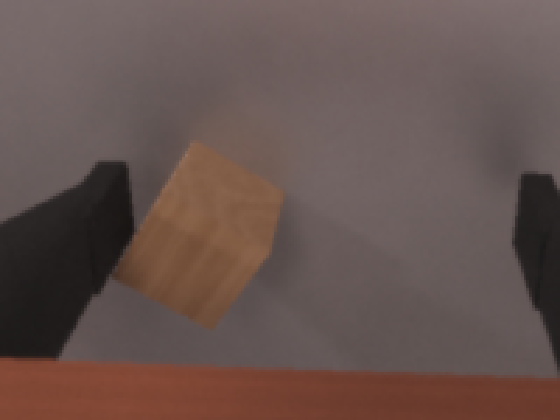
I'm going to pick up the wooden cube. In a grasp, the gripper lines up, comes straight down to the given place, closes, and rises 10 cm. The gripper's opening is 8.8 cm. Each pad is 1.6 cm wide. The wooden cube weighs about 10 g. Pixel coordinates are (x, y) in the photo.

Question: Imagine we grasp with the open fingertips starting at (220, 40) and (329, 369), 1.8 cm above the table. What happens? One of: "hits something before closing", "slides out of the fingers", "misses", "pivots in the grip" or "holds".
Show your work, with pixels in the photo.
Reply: Way in: clear.
The fingers overlap it by 0.8 cm from their tips.
They meet a corner or a slope.
That's too steep for friction to hold.
Answer: slides out of the fingers
